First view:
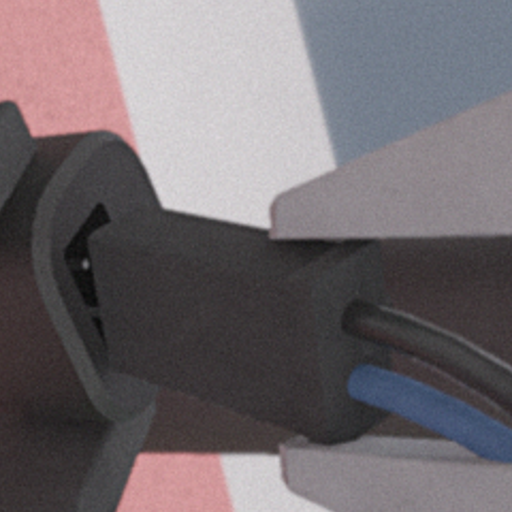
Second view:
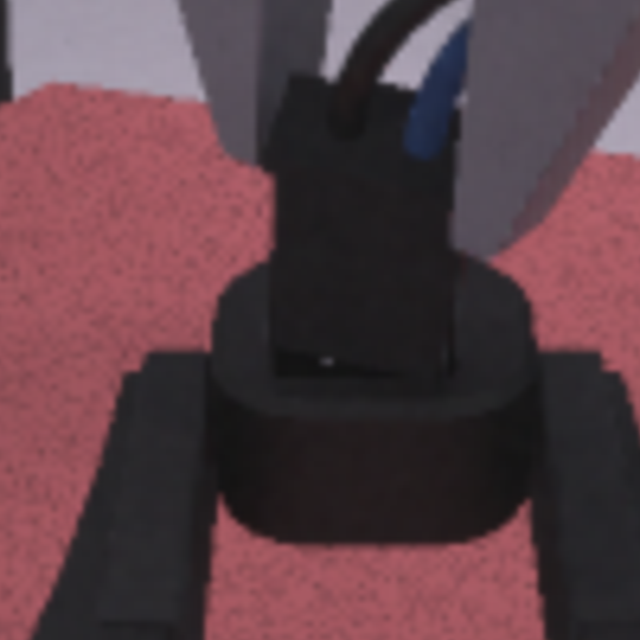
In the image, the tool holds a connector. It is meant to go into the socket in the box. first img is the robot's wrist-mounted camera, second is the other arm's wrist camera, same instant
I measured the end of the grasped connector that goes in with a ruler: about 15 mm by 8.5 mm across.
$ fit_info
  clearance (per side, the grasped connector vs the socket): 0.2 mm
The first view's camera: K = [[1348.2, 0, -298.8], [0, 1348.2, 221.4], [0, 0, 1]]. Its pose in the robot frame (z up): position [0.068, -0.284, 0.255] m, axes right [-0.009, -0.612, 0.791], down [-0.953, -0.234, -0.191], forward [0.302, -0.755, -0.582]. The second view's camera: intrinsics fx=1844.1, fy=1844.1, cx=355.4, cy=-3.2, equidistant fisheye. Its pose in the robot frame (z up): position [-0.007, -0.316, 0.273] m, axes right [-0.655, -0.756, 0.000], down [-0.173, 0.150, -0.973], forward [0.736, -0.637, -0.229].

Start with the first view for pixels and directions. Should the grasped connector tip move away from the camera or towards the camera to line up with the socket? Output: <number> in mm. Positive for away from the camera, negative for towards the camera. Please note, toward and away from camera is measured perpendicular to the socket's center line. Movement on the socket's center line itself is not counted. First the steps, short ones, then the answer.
The first view: tip at (127, 287), socket at (110, 288)
The second view: tip at (363, 326), socket at (363, 343)
Let g be the gap along the axis, d the offset away from the first view's camera, and s the offset downward in the first view
s ≈ -0.1 mm
In the first view it looks 1.6 mm out along the axis: 0.85 g + 0.52 d = 1.6
In the second view it looks 0.0 mm across the axis (right is positive): 0.62 d + 0.79 s = 0.0
Solving: g = 1.8 mm, d = 0.1 mm
Final answer: -0.1
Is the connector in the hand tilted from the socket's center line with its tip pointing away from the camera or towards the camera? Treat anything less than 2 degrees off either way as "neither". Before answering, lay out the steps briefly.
If it were straight, the connector would be seen about 59° from end-on
It's seen about 50° from end-on
Its rear end leans 59 - 50 = 9° towards the camera, so its tip points away from the camera
Final answer: Away
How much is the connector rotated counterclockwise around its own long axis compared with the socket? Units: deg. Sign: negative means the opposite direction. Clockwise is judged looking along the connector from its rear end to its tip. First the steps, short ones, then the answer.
Across its tip, its midline runs from (115, 217) to (139, 354)
Matched to the socket, that would run from (103, 226) to (149, 345)
So it's rolled about 12° clockwise
Final answer: -12
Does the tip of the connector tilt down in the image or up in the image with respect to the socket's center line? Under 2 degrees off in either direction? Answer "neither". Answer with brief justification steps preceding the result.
Tip at (127, 287)
20 mm back along its center line: (311, 337)
If it were straight, that would be at (336, 286)
The difference has a component of 50.5 px down in the image
At about 11.75 px/mm, that's 50.5 / 11.75 = 4.3 mm
Its rear end leans asin(4.3 / 20) = 12° that way, so its tip points up in the image
Final answer: Up
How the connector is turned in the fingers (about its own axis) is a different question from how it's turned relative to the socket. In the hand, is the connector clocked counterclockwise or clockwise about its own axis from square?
Counterclockwise
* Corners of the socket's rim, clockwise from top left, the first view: (101, 197), (155, 319), (119, 378), (61, 253)
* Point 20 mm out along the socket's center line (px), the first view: (314, 287)
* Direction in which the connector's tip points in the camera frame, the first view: [-0.51, -0.17, 0.84]
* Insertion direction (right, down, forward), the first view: [-0.66, 0.04, 0.75]
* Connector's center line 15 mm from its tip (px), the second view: (375, 212)
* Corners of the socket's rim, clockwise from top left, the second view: (274, 311), (452, 311), (457, 377), (270, 377)
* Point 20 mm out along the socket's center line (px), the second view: (364, 145)
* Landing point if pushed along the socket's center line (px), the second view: (363, 343)
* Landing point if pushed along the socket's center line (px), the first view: (110, 287)
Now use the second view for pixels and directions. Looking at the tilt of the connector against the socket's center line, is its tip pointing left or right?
Left
